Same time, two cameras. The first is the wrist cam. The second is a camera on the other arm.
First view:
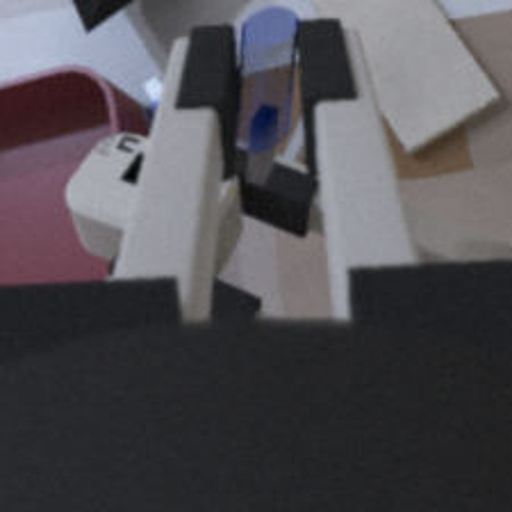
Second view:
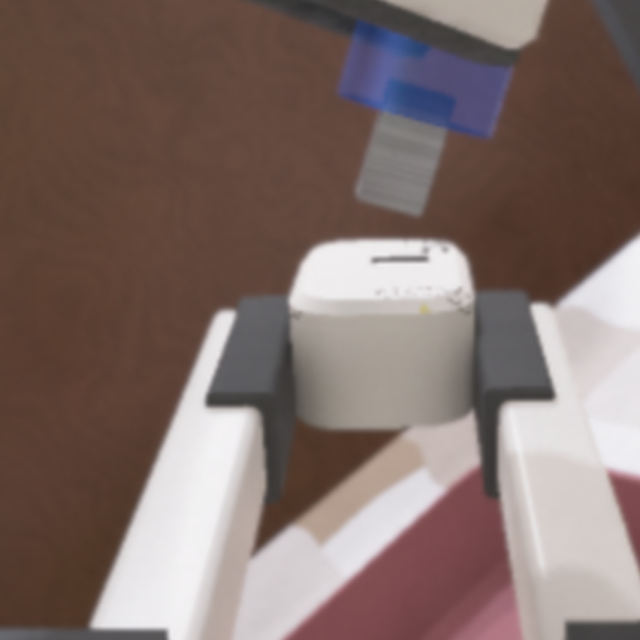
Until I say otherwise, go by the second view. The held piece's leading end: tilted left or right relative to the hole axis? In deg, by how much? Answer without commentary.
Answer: 18 deg left
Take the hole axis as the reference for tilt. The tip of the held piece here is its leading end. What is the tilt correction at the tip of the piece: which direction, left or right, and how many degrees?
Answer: Right, 18°
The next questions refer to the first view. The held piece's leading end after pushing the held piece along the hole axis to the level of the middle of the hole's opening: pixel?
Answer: (264, 216)
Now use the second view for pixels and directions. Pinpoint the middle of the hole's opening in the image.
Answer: (399, 259)
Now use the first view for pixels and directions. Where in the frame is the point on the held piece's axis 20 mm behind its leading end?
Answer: (266, 80)
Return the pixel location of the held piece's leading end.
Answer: (260, 174)
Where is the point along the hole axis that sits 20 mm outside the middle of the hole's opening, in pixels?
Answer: (121, 103)
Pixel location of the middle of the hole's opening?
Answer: (137, 168)
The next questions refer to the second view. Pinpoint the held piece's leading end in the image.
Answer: (387, 205)
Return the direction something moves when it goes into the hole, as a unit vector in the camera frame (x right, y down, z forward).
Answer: [0.02, 0.97, 0.26]
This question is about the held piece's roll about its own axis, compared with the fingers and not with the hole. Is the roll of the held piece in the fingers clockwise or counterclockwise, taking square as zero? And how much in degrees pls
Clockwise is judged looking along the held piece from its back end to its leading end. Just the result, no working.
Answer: 17 deg clockwise
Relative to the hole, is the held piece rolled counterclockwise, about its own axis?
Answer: Yes
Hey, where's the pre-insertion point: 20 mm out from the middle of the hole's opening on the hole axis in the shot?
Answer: (396, 111)
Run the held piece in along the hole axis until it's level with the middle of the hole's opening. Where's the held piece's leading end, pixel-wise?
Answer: (390, 321)
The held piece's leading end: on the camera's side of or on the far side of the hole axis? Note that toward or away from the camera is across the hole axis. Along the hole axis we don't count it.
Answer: Camera's side
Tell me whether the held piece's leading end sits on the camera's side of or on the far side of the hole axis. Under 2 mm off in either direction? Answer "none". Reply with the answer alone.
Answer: Camera's side
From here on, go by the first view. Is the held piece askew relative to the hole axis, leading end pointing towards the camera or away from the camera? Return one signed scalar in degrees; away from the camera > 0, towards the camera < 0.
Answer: -15
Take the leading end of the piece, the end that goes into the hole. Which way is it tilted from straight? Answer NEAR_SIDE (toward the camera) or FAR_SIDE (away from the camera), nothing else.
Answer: NEAR_SIDE
